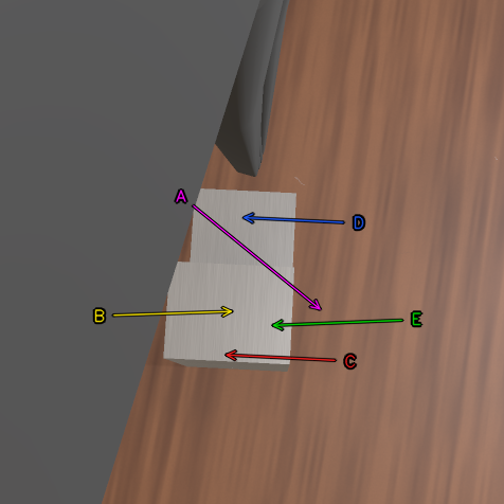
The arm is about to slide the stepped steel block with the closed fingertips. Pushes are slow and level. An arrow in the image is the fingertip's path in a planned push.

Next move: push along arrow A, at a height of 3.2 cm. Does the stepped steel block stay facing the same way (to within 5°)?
No
